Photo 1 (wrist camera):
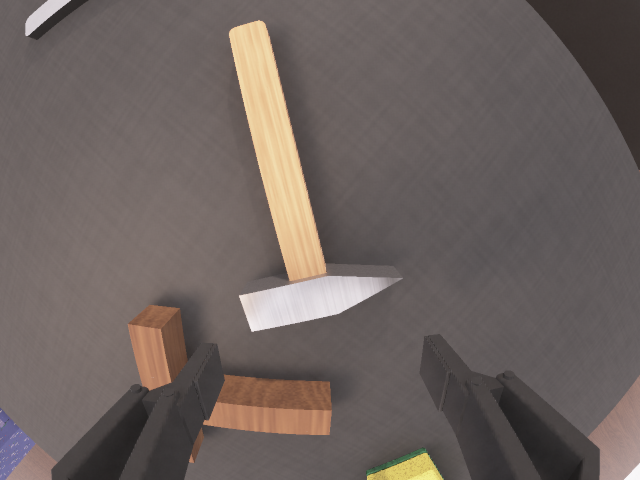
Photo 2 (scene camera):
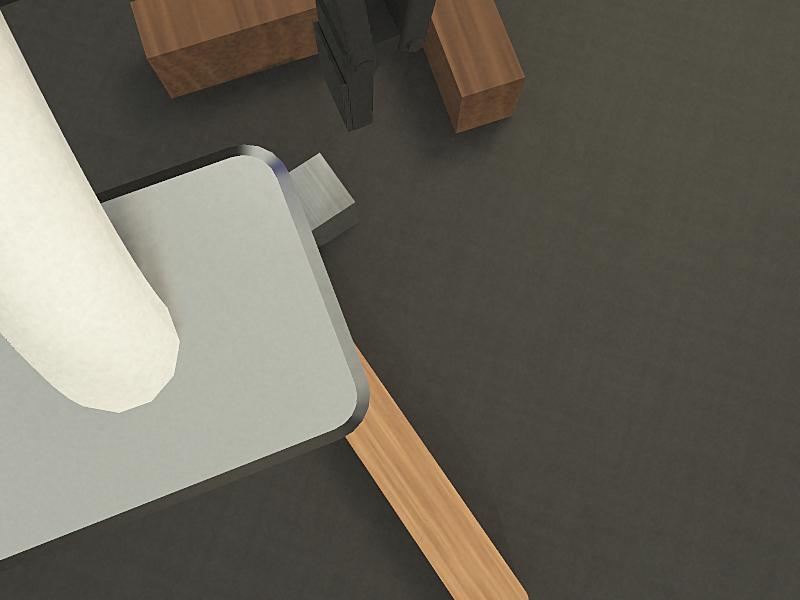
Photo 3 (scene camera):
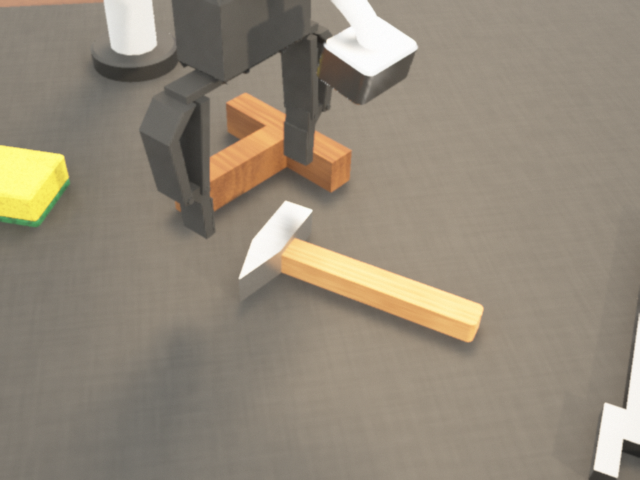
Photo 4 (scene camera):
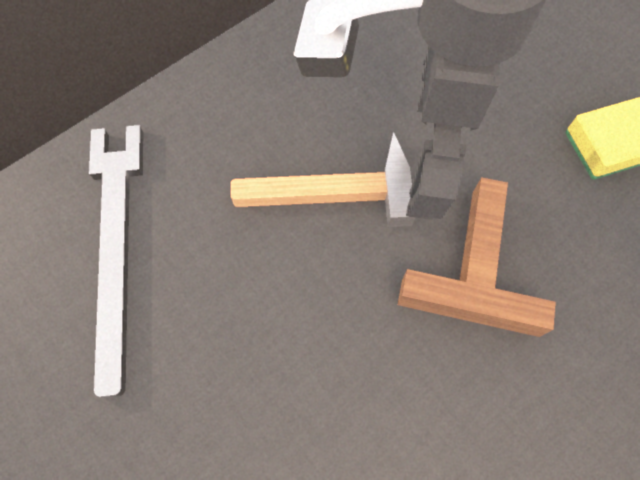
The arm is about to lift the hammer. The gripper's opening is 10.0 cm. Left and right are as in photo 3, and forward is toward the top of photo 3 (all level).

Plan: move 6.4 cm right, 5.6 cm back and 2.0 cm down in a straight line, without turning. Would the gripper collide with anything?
No
